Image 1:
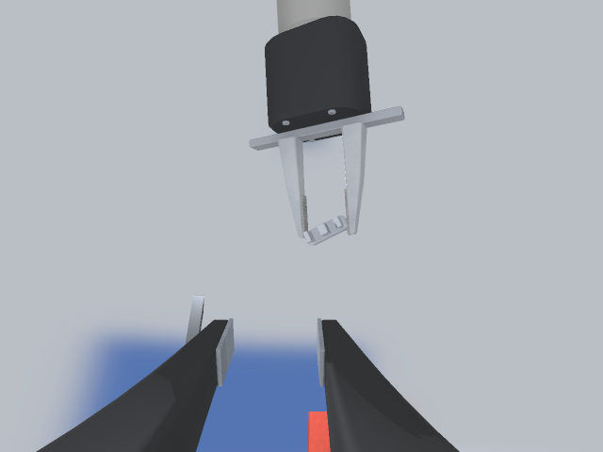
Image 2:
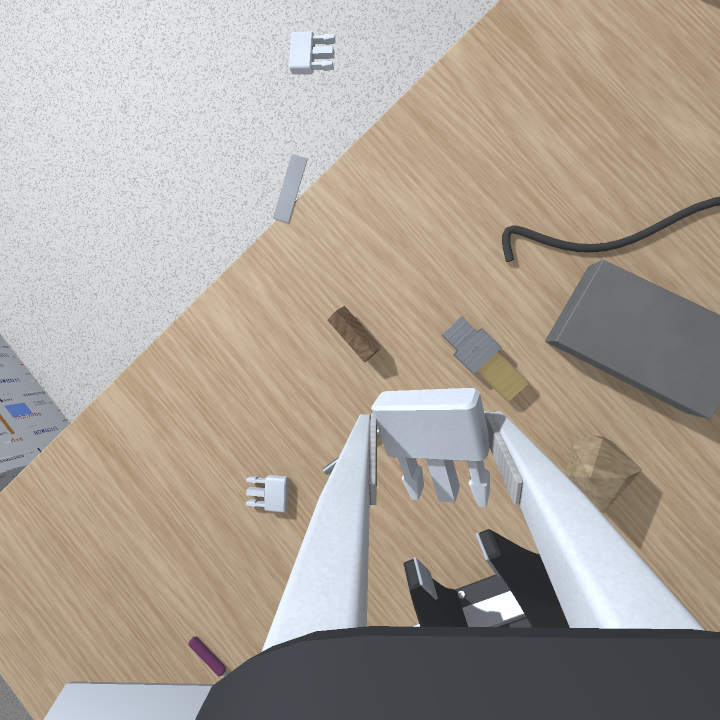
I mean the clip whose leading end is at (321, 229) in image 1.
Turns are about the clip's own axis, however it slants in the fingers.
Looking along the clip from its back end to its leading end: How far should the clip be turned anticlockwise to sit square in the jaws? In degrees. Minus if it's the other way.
22.4
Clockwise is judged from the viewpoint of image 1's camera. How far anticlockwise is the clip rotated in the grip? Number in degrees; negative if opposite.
22.4
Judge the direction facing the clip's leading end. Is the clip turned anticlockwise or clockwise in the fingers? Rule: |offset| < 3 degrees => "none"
Anticlockwise
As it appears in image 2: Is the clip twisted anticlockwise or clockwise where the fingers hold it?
Clockwise
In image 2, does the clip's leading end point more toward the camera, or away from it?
Away
